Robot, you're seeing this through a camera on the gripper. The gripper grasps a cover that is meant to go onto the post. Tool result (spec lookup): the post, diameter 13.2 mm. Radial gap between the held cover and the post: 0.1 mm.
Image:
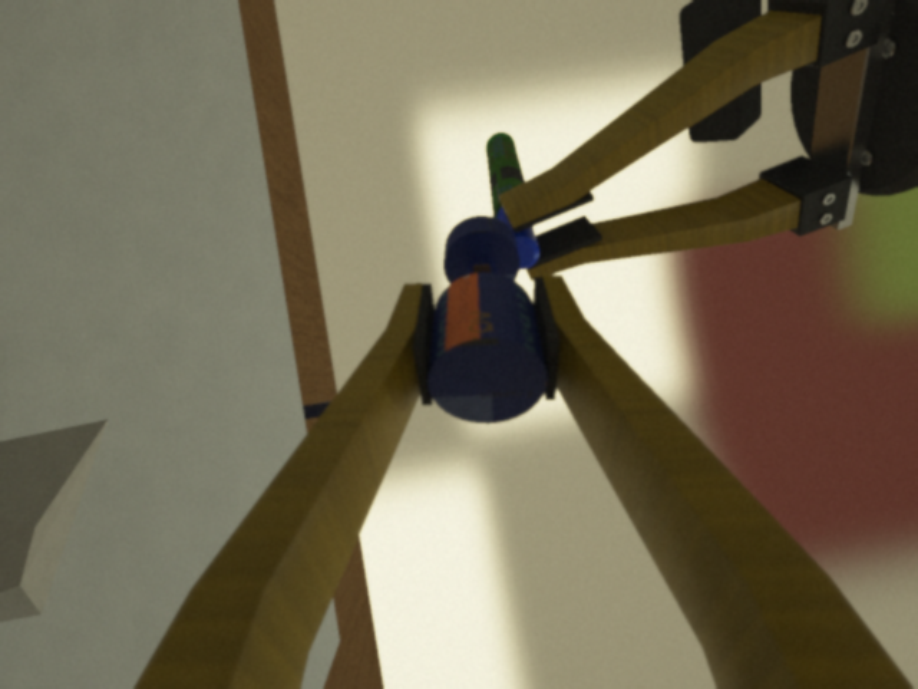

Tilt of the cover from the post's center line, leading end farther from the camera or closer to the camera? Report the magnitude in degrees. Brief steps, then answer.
If it were straight, the cover would be seen about 28° from end-on
It's seen about 28° from end-on
Its back end leans 28 - 28 = 0°
Answer: 0°
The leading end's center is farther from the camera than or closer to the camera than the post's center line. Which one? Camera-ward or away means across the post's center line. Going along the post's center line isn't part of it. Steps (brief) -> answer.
Leading end at [480, 249], post at [520, 256]
Gap along the axis ≈ 2.1 mm
Pushed straight on, it lands at [480, 246]
Its miss has a component of 15.8 px closer to the camera
Scale that way ≈ 2.59 px/mm
Offset = 15.8 / 2.59 = 6.1 mm
Answer: closer
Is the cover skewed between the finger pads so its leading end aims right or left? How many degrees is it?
0°
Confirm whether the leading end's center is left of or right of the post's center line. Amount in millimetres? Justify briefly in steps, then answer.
Leading end at [480, 249], post at [520, 256]
Gap along the axis ≈ 2.1 mm
Pushed straight on, it lands at [480, 246]
Its miss has a component of 38.9 px left
Scale that way ≈ 2.91 px/mm
Offset = 38.9 / 2.91 = 13.4 mm
Answer: 13.4 mm left
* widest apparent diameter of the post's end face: 28 px
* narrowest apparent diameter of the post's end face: 24 px
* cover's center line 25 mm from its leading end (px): [482, 289]
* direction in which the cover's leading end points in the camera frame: [0.01, -0.64, 0.77]
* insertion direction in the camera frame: [0.01, -0.64, 0.77]
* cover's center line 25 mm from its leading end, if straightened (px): [482, 289]
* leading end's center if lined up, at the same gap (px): [521, 259]
